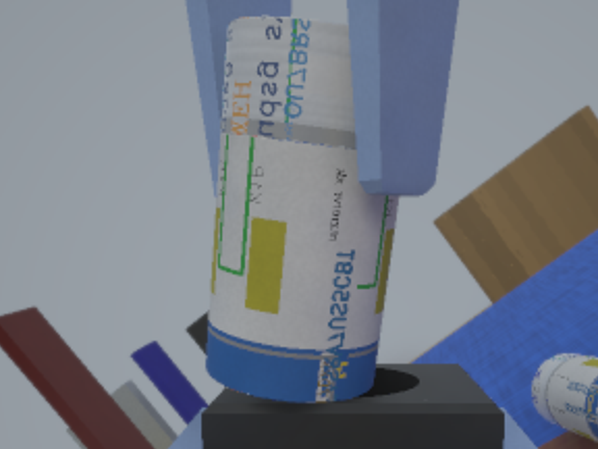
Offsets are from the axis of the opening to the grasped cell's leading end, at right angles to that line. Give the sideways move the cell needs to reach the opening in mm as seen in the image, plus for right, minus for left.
+9.5 mm
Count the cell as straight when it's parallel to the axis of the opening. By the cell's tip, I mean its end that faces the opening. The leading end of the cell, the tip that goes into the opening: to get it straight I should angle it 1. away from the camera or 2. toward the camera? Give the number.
2
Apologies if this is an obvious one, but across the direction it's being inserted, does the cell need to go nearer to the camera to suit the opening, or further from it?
further
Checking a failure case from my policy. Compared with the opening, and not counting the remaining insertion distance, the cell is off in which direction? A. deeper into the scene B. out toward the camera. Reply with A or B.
B
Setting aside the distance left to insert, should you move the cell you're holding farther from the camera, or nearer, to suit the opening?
Farther
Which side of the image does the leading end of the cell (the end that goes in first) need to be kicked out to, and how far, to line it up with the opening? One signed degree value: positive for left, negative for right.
-7°
